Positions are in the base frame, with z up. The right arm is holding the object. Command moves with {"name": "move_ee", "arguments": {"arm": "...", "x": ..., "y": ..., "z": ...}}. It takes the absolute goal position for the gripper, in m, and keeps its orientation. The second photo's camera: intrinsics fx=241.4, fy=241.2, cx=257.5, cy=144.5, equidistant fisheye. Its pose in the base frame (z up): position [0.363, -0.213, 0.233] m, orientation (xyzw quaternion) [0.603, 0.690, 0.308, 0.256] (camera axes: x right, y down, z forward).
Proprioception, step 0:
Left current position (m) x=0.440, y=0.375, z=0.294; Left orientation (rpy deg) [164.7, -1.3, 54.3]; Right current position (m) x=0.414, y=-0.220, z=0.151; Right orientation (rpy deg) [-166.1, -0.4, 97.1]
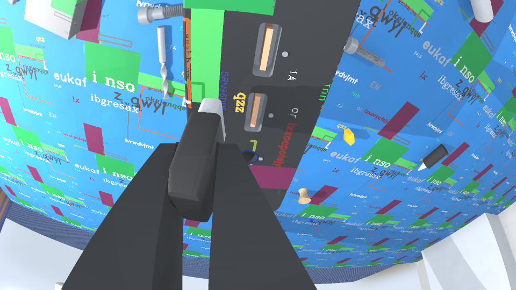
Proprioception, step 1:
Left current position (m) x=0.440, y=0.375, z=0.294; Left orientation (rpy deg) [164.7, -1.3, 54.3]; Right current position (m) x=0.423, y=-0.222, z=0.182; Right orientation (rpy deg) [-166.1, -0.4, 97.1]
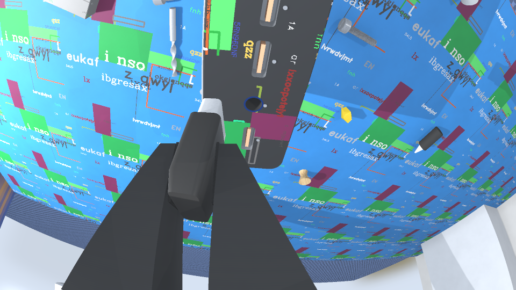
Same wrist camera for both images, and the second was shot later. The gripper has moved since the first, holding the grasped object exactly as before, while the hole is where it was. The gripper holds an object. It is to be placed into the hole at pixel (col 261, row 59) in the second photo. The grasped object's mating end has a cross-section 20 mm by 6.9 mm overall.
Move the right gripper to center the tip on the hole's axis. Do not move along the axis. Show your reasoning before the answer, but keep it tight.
Now at x=0.423, y=-0.222, z=0.182
Move by x=-0.006, y=0.017, z=0.000
x: 0.423 - 0.006 = 0.417
y: -0.222 + 0.017 = -0.205
z: 0.182 + 0.000 = 0.182
Answer: {"name": "move_ee", "arguments": {"arm": "right", "x": 0.417, "y": -0.205, "z": 0.182}}
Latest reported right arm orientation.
[-166.1, -0.4, 97.1]
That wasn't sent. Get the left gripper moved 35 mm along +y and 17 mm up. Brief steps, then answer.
Now at x=0.440, y=0.375, z=0.294
Move by x=0.000, y=0.035, z=0.017
x: 0.440 + 0.000 = 0.440
y: 0.375 + 0.035 = 0.410
z: 0.294 + 0.017 = 0.311
Answer: {"name": "move_ee", "arguments": {"arm": "left", "x": 0.440, "y": 0.410, "z": 0.311}}
